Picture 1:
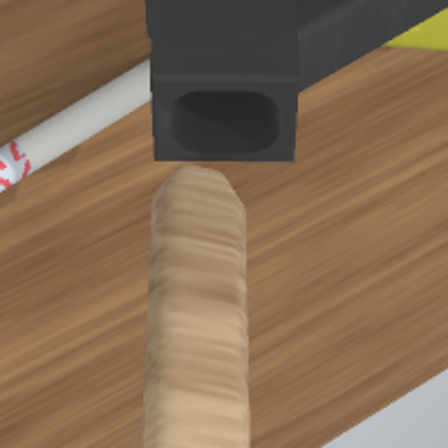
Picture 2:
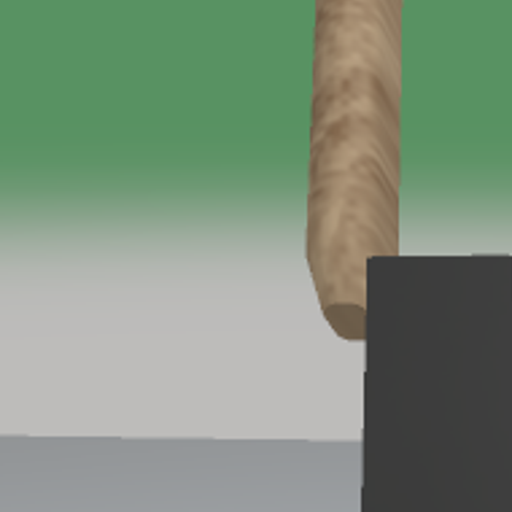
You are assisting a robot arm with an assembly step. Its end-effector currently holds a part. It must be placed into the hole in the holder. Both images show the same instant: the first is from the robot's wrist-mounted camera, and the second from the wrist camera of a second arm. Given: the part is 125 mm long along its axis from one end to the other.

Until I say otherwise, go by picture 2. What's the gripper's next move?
Roll the part 16° counterclockwise, as seen from its rear end. Shift the part 6.0 mm right and 2.6 mm toward the camera. Then slide it straight in.
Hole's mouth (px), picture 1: (224, 122)
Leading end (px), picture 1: (199, 180)
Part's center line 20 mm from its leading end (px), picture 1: (197, 340)
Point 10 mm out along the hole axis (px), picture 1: (224, 199)
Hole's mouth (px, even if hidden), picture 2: (443, 306)
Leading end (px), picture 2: (351, 322)
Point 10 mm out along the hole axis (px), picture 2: (443, 176)
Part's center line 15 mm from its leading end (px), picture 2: (356, 134)
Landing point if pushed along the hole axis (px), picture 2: (351, 324)
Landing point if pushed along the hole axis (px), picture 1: (199, 178)

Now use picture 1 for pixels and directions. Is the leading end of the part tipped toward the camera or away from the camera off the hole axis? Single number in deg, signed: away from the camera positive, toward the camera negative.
0
